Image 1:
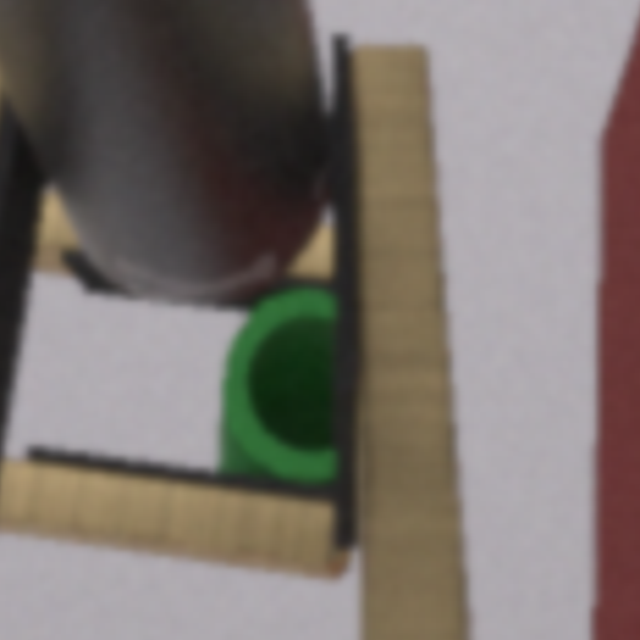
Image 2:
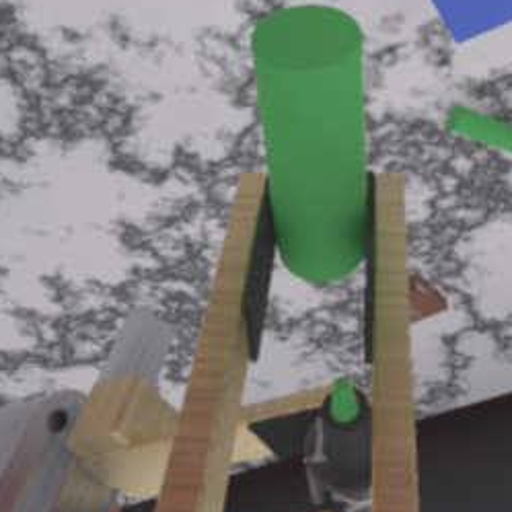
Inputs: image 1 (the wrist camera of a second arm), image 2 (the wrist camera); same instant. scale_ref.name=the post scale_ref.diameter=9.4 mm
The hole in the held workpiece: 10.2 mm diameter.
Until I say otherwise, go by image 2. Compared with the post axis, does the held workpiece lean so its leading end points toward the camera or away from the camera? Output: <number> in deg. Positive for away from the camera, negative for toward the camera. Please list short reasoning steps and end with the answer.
If it were straight, the held workpiece would be seen about 47° from end-on
It's seen about 38° from end-on
Its back end leans 47 - 38 = 9° toward the camera, so its leading end points away from the camera
Final answer: 9

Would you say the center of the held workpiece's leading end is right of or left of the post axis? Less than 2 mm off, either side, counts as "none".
none

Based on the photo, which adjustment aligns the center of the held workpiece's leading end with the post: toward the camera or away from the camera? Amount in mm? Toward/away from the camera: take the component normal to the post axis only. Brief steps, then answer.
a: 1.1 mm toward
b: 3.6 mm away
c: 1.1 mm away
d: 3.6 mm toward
Image 2: leading end at (323, 244), post at (341, 383)
Image 1: leading end at (311, 383), post at (227, 257)
Let g be the gap along the axis, d the offset away from image 2's camera, and s the offset to the right in image 2
s ≈ 0.6 mm
In image 2 it looks 19.5 mm out along the axis: 0.61 g + 0.79 d = 19.5
In image 1 it looks 3.2 mm across the axis (right is positive): 0.8 d + 0.6 s = 3.2
Solving: g = 27.4 mm, d = 3.6 mm
Final answer: d
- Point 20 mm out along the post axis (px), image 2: (327, 297)
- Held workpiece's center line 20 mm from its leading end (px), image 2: (315, 152)
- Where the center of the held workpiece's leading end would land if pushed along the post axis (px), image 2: (341, 364)
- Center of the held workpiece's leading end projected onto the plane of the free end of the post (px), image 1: (281, 265)
